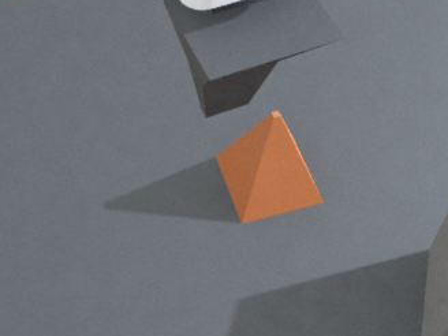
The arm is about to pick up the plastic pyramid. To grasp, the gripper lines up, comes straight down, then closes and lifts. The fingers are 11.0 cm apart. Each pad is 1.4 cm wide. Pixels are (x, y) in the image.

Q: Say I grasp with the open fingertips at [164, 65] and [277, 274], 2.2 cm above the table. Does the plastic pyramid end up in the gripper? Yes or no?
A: No
